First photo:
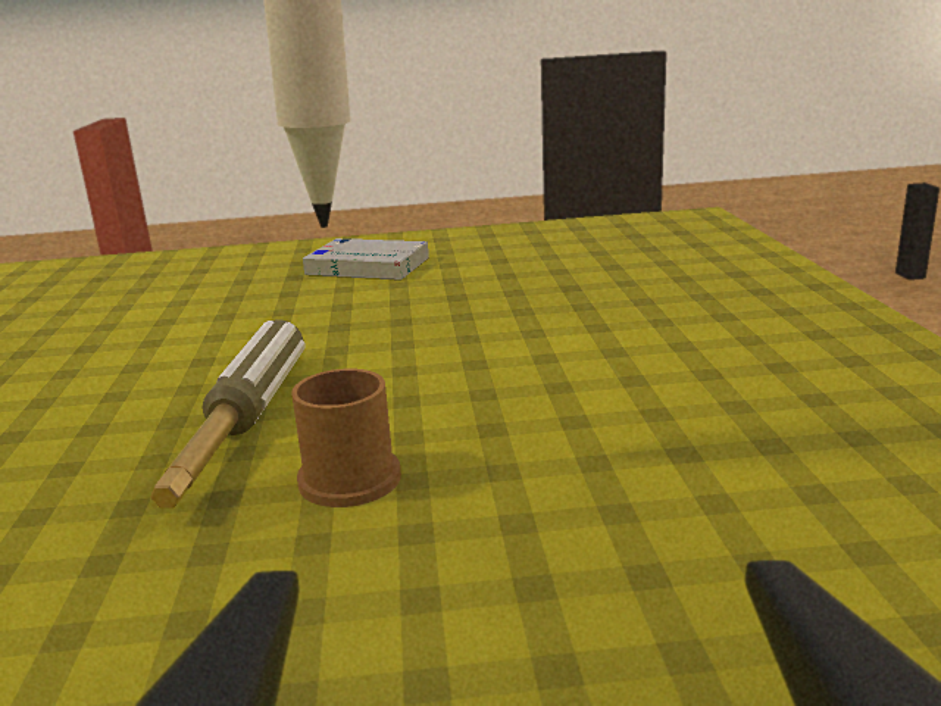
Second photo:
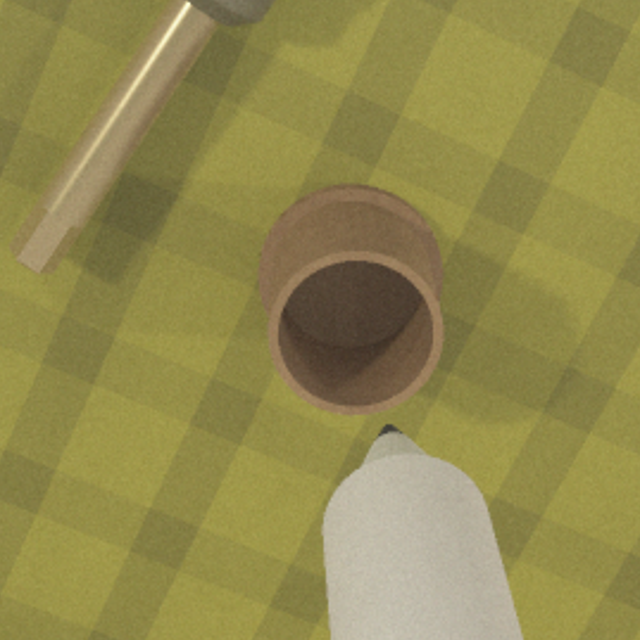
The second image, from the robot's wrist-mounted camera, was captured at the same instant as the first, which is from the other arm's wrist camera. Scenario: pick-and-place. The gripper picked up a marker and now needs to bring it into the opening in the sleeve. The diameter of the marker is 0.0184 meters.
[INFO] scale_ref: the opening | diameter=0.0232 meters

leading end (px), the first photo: [324, 226]
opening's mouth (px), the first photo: [338, 387]
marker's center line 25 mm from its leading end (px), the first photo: [315, 130]
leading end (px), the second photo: [389, 430]
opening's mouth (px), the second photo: [355, 334]
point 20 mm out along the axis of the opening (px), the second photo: [360, 384]
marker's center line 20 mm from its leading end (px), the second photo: [401, 501]
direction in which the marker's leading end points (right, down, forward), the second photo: [-0.05, -0.41, 0.91]
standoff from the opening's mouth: 44.8 mm
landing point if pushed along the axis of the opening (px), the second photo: [374, 311]
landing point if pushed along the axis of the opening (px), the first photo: [342, 380]
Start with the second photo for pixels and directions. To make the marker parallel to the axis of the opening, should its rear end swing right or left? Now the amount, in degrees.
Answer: 1° left
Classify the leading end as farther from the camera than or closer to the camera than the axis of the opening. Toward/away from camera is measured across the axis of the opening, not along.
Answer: closer
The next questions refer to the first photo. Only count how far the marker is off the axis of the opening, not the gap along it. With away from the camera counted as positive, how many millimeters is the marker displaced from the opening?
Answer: 4.4 mm
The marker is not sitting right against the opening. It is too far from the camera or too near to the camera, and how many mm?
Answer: Too far from the camera, by 4.4 mm.
